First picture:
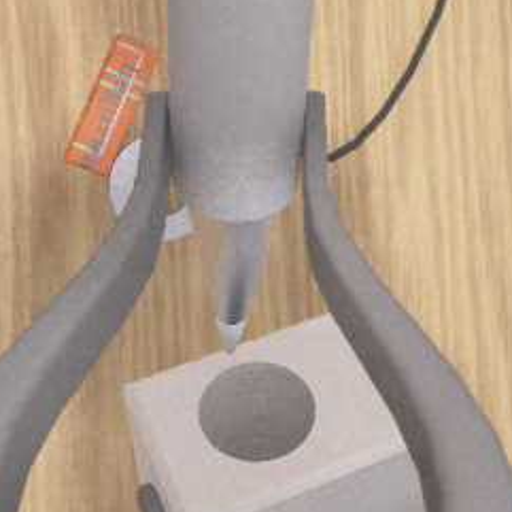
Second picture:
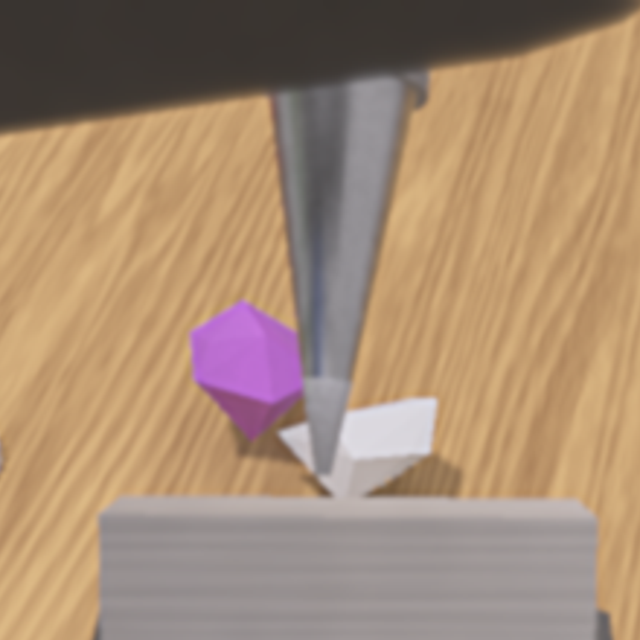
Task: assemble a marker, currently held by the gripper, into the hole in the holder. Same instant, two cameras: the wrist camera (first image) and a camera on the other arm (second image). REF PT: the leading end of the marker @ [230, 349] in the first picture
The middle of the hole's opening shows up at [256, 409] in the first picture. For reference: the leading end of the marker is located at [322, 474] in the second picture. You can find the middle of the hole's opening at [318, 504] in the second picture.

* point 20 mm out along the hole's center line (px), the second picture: [318, 305]
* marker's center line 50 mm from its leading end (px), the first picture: [236, 126]
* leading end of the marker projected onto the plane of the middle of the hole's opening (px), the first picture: [230, 363]

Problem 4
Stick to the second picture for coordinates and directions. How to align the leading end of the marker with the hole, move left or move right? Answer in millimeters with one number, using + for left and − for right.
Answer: 0.4

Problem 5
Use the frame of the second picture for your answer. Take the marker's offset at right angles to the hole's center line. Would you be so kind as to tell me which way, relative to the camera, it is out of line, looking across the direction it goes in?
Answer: Away from the camera

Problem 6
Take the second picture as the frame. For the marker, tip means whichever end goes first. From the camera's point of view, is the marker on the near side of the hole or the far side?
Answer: The far side.
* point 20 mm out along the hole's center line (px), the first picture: [254, 334]
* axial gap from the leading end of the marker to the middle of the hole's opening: 3.7 mm
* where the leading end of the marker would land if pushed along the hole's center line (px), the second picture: [322, 508]

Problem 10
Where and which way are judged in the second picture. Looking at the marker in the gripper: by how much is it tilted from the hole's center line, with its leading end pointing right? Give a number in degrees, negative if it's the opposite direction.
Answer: -3

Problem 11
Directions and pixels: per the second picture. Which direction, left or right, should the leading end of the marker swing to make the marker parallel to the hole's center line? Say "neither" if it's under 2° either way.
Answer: right
